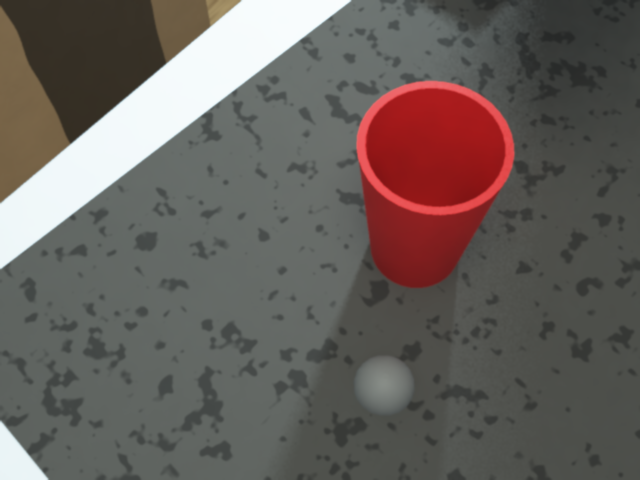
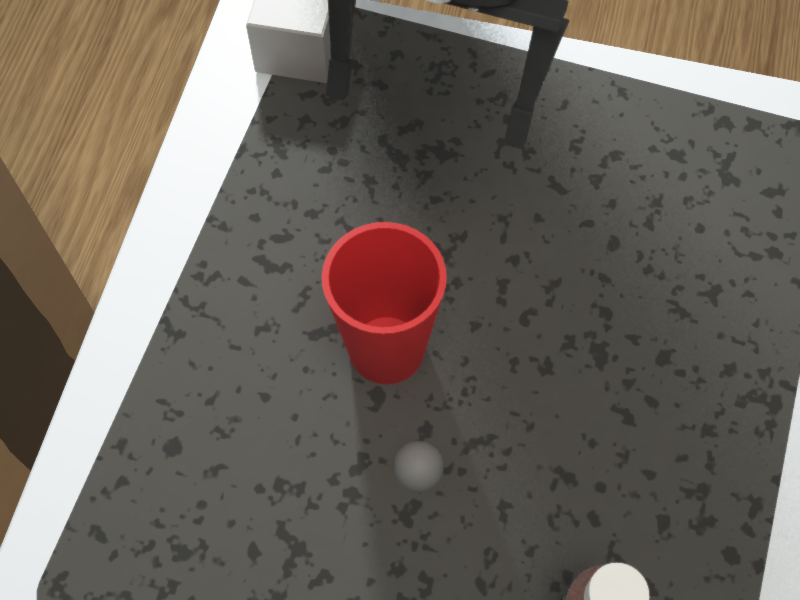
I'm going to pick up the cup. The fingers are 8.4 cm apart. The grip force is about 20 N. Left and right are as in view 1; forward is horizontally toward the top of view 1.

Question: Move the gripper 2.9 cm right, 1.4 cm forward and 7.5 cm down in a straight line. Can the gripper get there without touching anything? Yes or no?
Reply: Yes
